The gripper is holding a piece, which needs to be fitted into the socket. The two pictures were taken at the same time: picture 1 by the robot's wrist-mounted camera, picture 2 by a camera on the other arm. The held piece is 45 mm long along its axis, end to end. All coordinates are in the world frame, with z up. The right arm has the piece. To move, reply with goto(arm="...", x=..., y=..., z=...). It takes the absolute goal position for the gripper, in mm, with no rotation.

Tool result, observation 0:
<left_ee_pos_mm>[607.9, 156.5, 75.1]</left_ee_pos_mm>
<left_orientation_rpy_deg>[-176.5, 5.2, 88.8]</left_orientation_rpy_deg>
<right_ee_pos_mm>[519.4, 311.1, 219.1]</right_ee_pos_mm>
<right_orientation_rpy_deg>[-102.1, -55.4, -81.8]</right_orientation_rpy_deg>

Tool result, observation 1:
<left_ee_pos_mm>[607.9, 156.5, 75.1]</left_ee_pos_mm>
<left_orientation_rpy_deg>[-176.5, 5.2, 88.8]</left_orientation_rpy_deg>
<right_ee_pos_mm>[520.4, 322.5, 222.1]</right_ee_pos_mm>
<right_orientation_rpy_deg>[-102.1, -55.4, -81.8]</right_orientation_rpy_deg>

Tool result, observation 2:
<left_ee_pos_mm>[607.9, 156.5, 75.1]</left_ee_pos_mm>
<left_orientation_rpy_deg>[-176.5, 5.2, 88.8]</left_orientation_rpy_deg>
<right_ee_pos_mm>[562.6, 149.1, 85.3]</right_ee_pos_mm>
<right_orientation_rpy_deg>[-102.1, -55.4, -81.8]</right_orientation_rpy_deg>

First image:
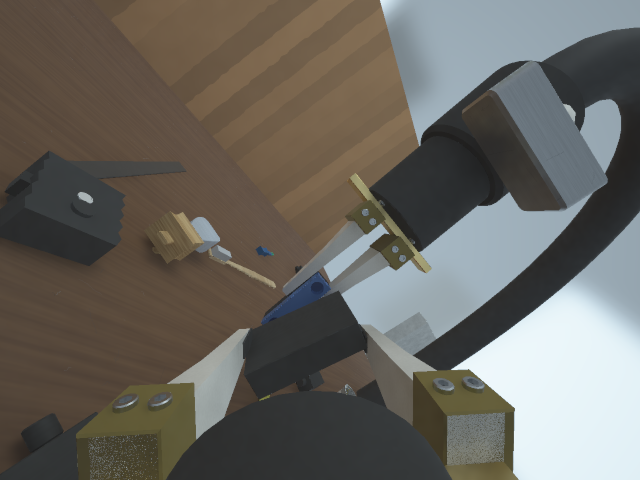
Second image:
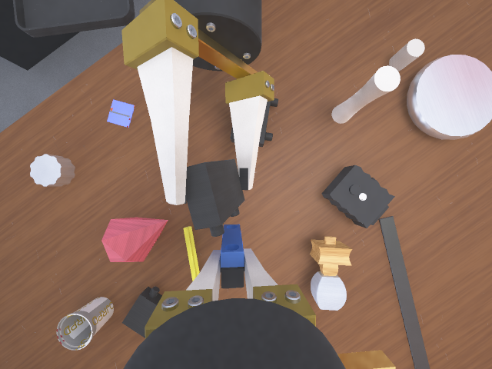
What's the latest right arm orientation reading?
[-102.1, -55.4, -81.8]
